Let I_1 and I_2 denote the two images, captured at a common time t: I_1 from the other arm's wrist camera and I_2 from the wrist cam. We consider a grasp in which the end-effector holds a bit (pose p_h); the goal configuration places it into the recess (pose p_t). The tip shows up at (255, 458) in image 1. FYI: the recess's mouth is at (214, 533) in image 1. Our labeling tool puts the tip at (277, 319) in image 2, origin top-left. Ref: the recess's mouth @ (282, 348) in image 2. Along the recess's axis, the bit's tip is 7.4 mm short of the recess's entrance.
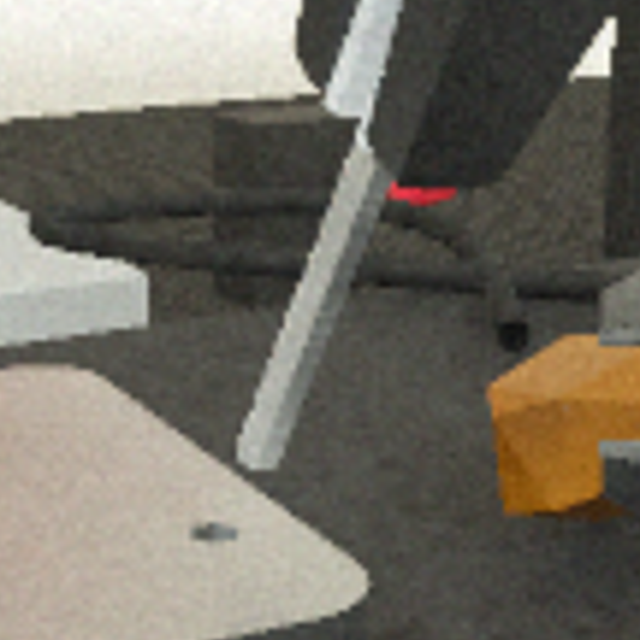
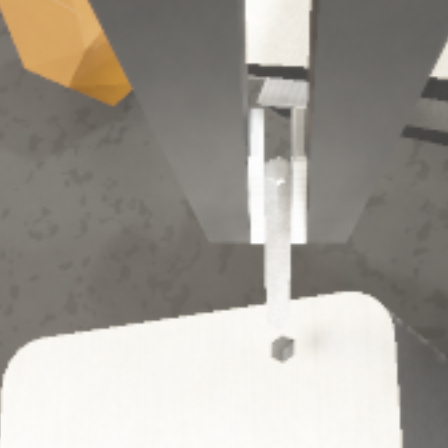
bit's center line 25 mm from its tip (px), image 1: (350, 218)
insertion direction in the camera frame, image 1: [0.01, 0.95, 0.31]
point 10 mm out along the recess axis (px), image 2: (257, 333)
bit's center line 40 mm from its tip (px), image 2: (277, 194)
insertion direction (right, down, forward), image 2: [0.41, 0.32, 0.85]
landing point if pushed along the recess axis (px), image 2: (296, 330)
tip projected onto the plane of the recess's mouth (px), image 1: (254, 537)
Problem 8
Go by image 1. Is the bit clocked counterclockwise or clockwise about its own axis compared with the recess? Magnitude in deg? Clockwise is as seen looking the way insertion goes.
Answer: Can't tell exactly from this view: somewhere between 24° clockwise and 5° counterclockwise. I'd look again from closer, or from another side.
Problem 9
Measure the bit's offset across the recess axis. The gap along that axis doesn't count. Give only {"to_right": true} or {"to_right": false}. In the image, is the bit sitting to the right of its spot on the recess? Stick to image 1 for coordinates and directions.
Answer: {"to_right": true}
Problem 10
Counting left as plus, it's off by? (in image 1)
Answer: -4 mm
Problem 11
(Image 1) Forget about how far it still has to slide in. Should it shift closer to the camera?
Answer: No
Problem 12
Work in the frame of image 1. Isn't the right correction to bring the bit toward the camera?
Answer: No
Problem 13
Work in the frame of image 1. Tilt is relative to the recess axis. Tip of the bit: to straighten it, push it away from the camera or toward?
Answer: Toward
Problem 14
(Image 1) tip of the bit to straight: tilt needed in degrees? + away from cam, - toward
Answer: -18°
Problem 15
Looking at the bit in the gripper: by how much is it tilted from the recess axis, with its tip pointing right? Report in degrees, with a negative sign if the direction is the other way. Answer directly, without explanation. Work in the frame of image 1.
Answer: -17
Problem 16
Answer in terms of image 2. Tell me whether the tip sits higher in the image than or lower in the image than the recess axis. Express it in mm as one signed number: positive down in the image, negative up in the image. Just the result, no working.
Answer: -3
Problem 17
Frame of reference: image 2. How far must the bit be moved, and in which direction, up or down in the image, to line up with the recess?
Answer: 3 mm down
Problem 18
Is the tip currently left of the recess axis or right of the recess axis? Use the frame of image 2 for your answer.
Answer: right
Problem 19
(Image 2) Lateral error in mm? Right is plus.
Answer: 2 mm
